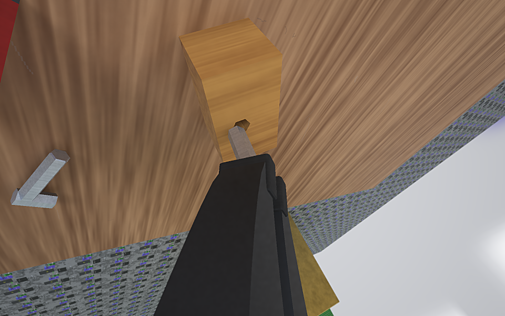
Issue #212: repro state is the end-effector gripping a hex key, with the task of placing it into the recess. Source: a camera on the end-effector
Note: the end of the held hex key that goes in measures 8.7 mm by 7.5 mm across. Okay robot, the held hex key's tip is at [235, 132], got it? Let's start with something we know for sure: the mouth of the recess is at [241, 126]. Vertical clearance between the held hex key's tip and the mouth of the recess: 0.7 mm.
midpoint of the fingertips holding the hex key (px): [254, 174]
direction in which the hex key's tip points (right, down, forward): [-0.32, -0.71, 0.63]
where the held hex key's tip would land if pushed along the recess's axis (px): [235, 131]
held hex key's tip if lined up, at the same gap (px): [241, 127]
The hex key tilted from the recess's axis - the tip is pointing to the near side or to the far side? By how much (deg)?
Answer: far side, 8°
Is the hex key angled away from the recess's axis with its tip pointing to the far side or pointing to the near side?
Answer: far side
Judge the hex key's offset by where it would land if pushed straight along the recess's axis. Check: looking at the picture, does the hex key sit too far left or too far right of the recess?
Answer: Too far left
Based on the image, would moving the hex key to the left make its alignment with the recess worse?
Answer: Yes
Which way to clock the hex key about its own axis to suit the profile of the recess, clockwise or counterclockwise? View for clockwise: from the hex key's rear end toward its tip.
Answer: clockwise
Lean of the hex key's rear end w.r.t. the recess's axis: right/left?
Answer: left
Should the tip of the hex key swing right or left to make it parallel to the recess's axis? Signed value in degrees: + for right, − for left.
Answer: -4
